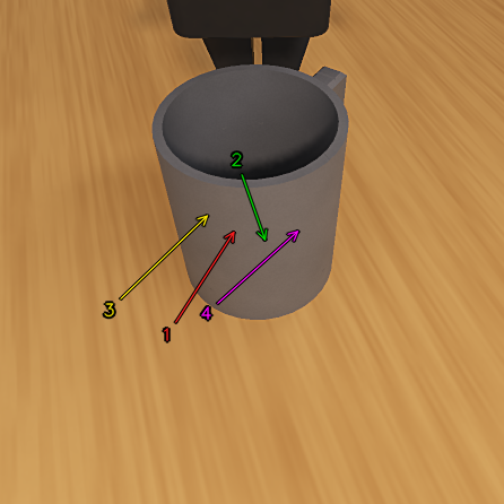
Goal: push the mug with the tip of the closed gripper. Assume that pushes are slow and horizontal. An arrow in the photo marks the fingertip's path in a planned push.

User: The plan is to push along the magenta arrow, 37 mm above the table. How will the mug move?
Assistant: It slides, and turns counterclockwise by about 25° (seen from above).
